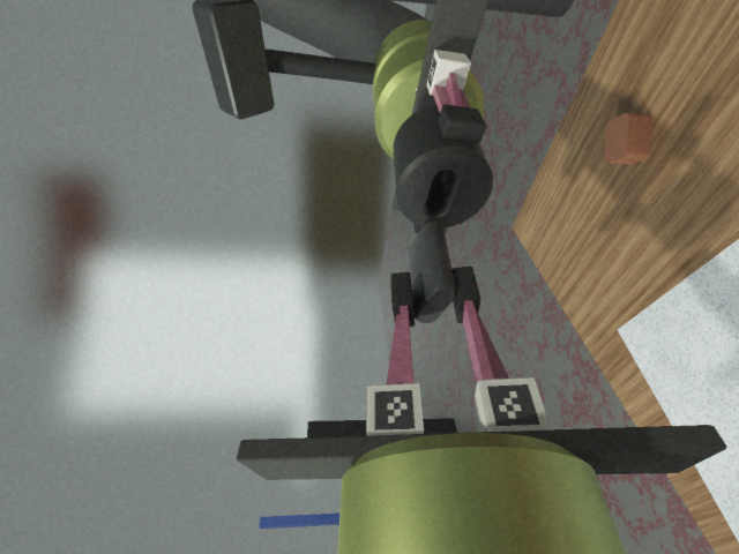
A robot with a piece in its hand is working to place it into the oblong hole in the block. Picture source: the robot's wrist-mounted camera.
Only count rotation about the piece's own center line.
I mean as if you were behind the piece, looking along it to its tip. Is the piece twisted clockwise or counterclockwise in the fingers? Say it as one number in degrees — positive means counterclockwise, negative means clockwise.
-27
